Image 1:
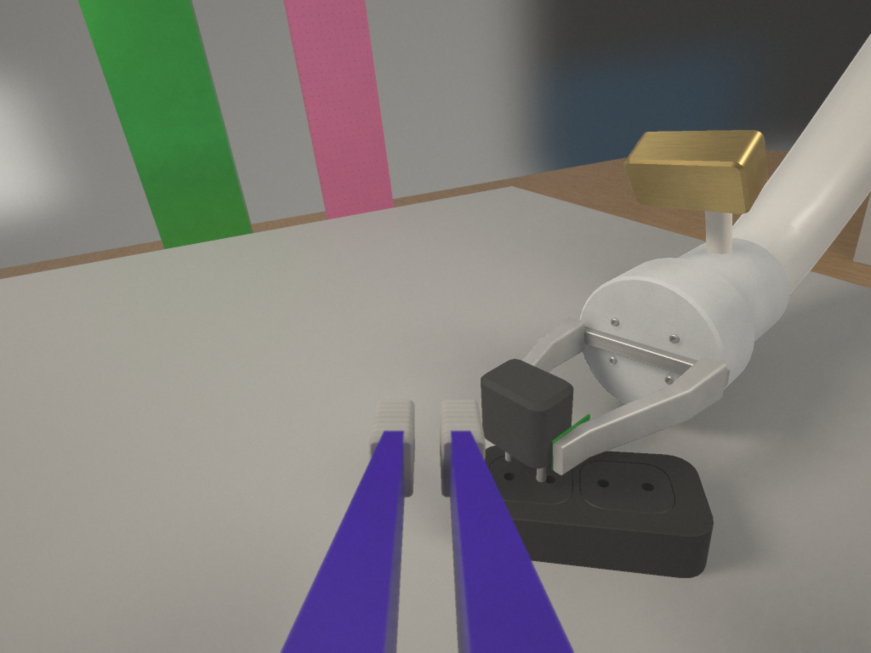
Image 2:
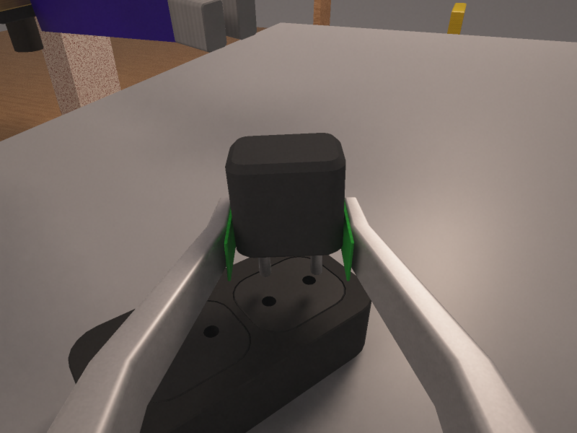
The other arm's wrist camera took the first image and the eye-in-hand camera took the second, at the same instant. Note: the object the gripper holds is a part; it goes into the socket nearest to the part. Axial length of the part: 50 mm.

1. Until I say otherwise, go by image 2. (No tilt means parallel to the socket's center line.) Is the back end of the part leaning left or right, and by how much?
Left, 2.8°
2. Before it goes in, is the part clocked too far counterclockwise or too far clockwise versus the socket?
clockwise
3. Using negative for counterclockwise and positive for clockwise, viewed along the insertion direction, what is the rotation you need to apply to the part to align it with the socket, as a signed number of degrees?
-36.7°
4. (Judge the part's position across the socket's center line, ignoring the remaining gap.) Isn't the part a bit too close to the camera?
No
